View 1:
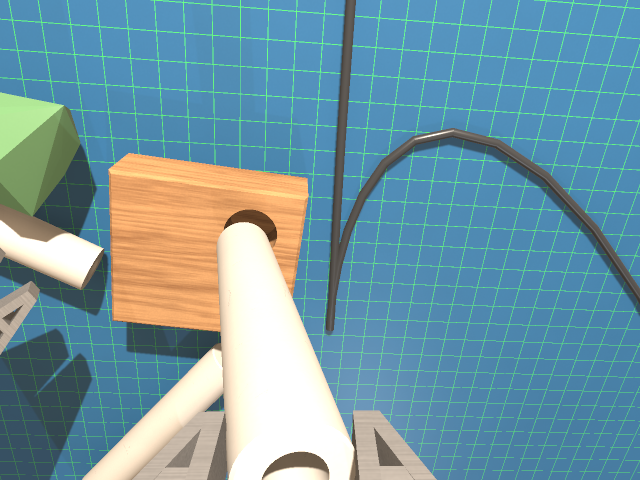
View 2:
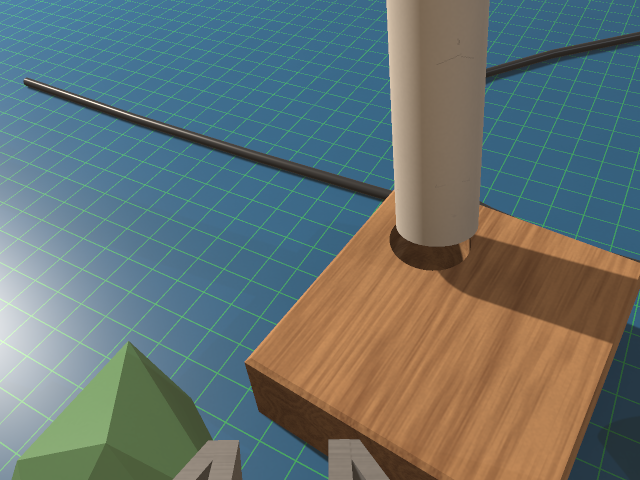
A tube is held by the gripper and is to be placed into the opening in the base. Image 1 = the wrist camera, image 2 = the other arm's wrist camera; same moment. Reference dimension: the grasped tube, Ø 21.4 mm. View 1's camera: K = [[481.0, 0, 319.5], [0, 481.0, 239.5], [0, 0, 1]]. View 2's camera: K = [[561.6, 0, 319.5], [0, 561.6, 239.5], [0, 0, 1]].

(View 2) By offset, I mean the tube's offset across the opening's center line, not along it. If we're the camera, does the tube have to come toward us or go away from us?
away from us
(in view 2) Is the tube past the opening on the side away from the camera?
No
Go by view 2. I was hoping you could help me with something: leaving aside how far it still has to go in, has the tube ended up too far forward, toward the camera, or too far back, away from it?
forward
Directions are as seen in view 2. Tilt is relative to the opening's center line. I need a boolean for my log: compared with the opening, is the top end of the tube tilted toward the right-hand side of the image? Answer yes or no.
no
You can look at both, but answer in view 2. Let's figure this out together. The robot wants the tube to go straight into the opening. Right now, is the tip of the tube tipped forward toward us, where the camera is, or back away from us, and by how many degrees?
Forward toward us, 12 degrees.
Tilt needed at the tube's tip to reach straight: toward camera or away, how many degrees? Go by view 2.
Away, 12°
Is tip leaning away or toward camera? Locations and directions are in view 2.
toward
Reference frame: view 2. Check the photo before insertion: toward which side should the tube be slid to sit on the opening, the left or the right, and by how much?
The left, 1.3 mm
